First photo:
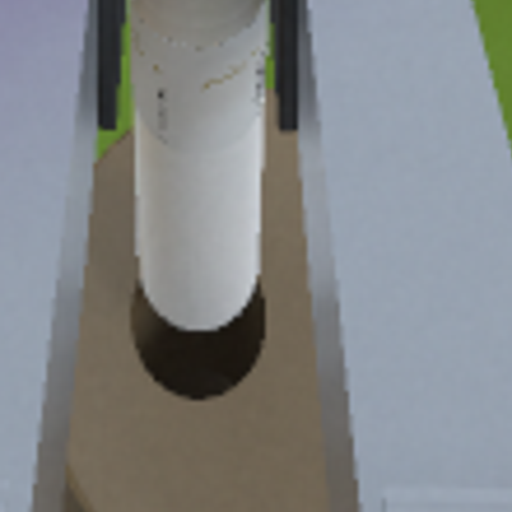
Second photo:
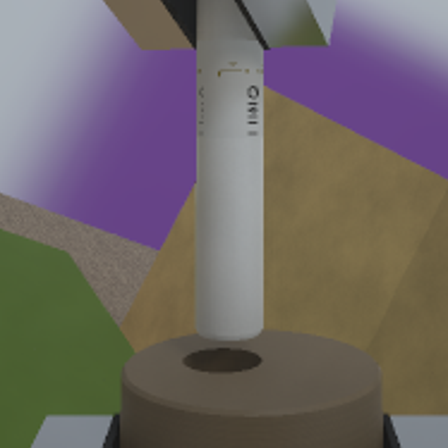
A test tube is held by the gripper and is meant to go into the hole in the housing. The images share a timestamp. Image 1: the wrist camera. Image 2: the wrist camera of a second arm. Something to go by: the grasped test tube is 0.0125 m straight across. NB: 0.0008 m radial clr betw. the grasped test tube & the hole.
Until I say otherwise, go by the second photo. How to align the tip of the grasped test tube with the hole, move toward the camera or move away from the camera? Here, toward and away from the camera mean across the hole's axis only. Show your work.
The second photo: leading end at (229, 332), hole at (222, 360)
The first photo: leading end at (198, 263), hole at (198, 315)
Let g be the gap along the axis, d the offset away from the second photo's camera, and s the offset to the right in the second photo
s ≈ 1.2 mm
In the second photo it looks 4.7 mm out along the axis: 0.96 g + 0.29 d = 4.7
In the first photo it looks 4.3 mm out along the axis: 0.36 g + 0.85 d + 0.38 s = 4.3
Solving: g = 4.0 mm, d = 2.8 mm
Answer: Toward

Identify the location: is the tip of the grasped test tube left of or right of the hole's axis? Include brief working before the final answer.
Leading end at (229, 332), hole at (222, 360)
Gap along the axis ≈ 4.1 mm
Pushed straight in, it lands at (229, 355)
Its miss has a component of 6.7 px right
Scale that way ≈ 5.54 px/mm
Offset = 6.7 / 5.54 = 1.2 mm
Answer: Right

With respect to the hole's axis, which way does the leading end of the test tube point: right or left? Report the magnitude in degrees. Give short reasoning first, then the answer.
Leading end at (229, 332)
50 mm back along its center line: (229, 59)
If it were straight, that would be at (229, 59)
The difference has a component of 0.0 px right
At about 5.31 px/mm, that's 0.0 / 5.31 = 0.0 mm
Its back end leans asin(0.0 / 50) = 0° that way
Answer: 0 degrees

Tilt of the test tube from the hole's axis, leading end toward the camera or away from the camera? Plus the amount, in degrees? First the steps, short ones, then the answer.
If it were straight, the test tube would be seen about 75° from end-on
It's seen about 75° from end-on
Its back end leans 75 - 75 = 0°
Answer: 0 degrees
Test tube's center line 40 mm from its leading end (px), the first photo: (198, 55)
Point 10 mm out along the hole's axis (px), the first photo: (198, 270)
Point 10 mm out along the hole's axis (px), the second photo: (222, 302)
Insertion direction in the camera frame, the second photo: [0.00, 1.00, -0.10]
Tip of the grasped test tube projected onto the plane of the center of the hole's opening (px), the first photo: (198, 282)
